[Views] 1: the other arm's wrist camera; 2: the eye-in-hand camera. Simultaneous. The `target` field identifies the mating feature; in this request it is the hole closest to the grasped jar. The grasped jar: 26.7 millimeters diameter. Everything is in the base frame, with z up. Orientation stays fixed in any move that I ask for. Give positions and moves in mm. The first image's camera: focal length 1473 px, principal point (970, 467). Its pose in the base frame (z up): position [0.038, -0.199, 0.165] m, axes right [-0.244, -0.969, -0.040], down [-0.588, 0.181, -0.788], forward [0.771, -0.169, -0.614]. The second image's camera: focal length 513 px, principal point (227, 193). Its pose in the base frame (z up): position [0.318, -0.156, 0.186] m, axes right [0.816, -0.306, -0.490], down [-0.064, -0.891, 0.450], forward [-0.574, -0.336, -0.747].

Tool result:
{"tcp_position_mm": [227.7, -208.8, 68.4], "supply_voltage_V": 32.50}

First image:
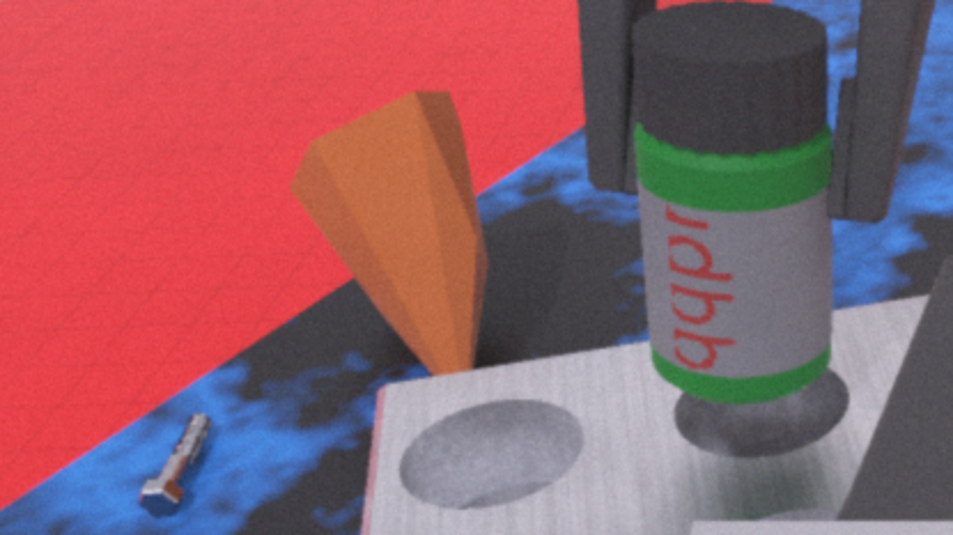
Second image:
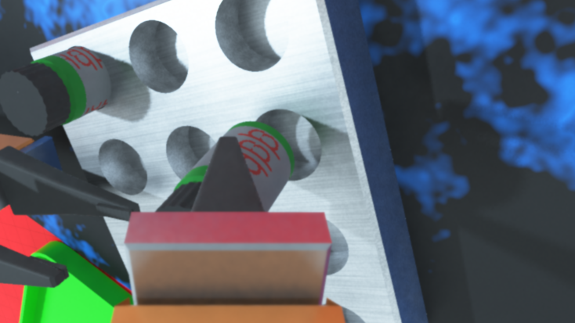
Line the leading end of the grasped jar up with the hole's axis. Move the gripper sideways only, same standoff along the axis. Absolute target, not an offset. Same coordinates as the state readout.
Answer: [231.9, -210.9, 68.4]
